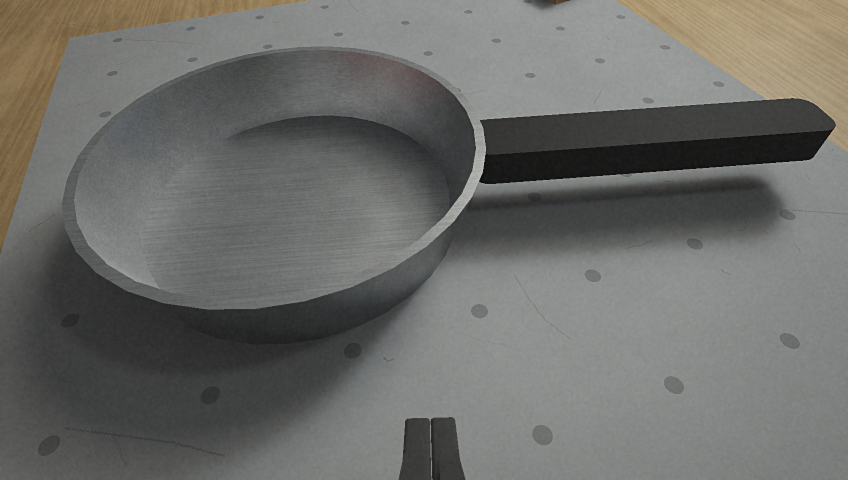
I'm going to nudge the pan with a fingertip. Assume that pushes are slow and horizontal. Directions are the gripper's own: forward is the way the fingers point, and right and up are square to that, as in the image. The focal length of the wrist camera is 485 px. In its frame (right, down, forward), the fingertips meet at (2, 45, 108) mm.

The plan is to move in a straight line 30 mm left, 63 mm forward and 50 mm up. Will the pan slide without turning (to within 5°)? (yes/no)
yes

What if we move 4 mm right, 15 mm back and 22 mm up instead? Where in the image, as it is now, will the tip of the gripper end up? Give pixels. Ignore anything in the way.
(450, 381)

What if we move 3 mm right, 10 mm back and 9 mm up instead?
(447, 431)

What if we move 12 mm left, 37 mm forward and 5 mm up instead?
(387, 355)
